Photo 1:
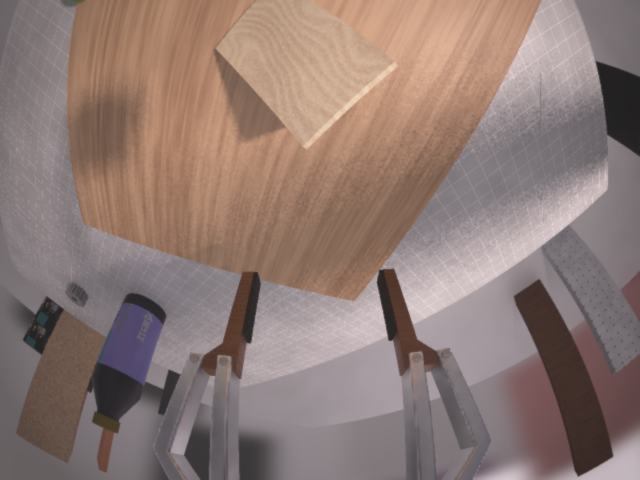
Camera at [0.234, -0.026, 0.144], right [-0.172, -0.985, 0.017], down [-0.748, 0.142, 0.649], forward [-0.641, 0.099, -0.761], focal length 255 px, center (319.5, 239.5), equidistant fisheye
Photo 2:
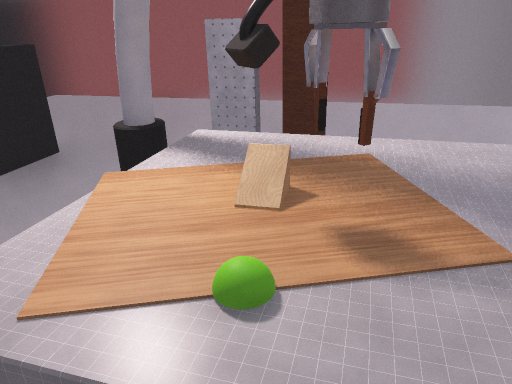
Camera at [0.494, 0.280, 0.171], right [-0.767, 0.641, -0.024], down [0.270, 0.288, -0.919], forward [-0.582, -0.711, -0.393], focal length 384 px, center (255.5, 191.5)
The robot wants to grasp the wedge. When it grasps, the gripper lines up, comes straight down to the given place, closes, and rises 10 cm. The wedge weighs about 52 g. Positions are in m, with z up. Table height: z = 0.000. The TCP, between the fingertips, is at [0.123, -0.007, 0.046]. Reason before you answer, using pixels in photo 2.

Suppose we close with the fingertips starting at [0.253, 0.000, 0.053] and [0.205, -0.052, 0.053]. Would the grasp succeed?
Open fingertips: [264, 154] and [266, 136]
Their height above the table: 0.053 m
Way in: clear.
Between the pads: nothing. They close 0.004 m short of it.
Answer: No
